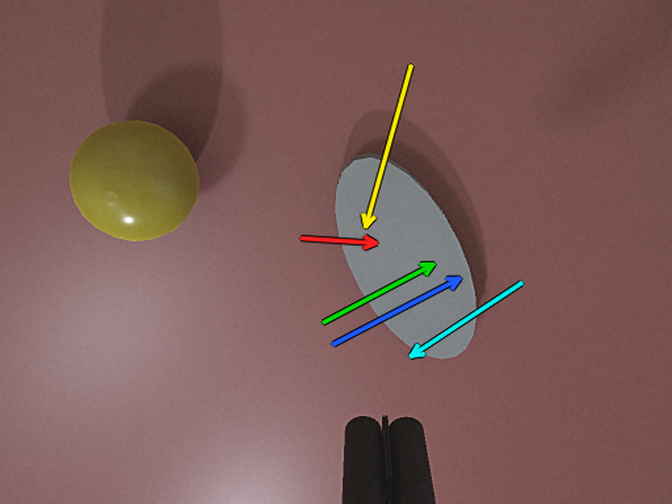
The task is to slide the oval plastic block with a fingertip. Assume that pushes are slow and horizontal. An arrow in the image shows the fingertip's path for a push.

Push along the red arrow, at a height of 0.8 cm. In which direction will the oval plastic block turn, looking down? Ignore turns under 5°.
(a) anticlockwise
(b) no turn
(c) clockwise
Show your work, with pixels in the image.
The push goes from (301, 238) to (375, 243).
In the image, it goes mostly right.
The center of mass is at (407, 261).
The push's line passes above the center of mass.
Pushing right, above the center of mass, turns it clockwise.
Answer: c
